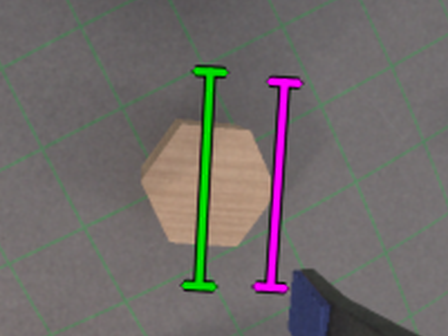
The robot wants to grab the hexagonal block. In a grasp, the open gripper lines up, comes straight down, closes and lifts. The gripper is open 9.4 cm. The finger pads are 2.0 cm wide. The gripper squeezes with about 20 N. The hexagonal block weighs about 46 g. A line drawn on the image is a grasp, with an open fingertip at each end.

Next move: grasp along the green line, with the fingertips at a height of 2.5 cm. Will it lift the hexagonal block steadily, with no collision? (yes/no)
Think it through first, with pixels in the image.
Open fingertips: (199, 286) and (210, 71)
Way in: clear.
The fingers overlap it by 1.4 cm from their tips.
Width at the pads: 4.8 cm
Once gripped, the pads press on it head-on.
Weight: about 46 g
Center of mass: (204, 179), 0.0 cm horizontally from the middle of where it's gripped
The pads can hold that.
Answer: yes
